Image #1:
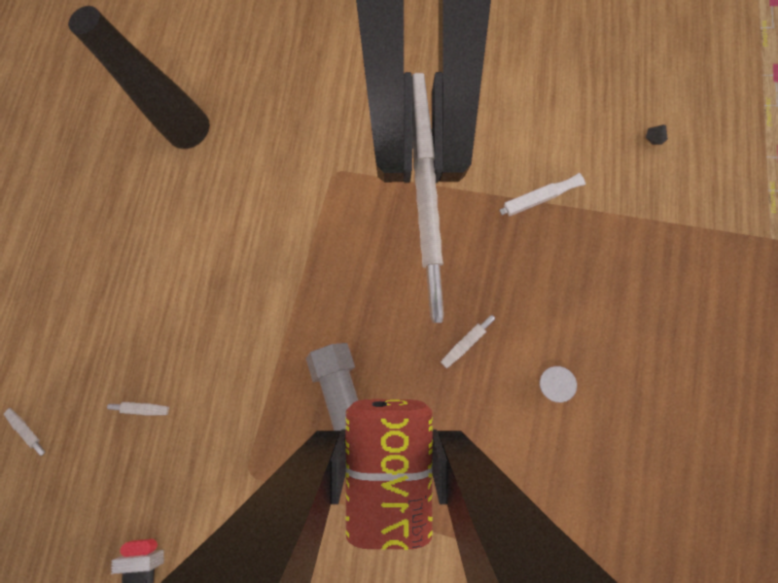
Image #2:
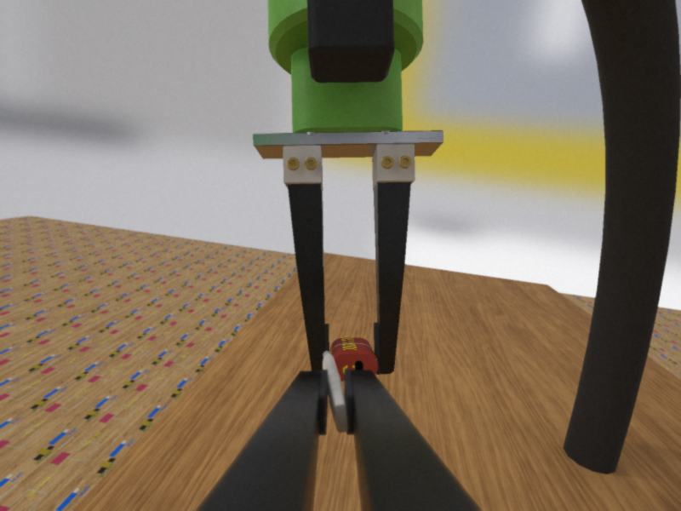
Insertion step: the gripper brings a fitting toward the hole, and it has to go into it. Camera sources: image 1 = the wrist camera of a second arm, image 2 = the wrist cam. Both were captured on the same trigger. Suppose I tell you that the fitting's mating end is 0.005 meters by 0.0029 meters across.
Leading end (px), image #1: [437, 322]
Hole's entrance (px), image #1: [379, 404]
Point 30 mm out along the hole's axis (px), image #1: [379, 285]
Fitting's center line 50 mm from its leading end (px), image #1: [419, 111]
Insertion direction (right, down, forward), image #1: [0.00, 1.00, 0.01]
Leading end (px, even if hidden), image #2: [326, 356]
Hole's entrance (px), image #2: [359, 367]
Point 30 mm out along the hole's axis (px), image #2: [363, 387]
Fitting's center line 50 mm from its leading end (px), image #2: [338, 407]
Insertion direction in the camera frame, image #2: [-0.01, 0.03, 1.00]
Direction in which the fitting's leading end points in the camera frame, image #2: [-0.10, -0.02, 1.00]
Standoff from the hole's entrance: 21.5 mm
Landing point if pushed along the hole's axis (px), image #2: [327, 345]
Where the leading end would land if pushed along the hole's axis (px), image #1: [437, 414]

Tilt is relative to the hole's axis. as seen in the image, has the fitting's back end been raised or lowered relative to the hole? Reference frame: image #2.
it's been lowered.

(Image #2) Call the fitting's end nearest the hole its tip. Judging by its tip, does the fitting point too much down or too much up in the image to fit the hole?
up

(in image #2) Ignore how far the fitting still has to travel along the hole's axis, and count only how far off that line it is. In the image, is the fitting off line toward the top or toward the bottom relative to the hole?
Toward the top

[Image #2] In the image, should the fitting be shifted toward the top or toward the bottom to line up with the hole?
Toward the bottom

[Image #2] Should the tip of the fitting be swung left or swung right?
It should be swung right.

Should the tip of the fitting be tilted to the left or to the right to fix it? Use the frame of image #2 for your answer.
The tip should be tilted to the right.

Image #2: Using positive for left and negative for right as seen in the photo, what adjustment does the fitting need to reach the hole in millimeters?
-13.8 mm

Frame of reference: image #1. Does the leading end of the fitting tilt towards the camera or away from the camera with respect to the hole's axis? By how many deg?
Towards, 3°

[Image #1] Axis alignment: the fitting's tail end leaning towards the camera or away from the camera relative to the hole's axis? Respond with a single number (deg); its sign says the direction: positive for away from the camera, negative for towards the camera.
3
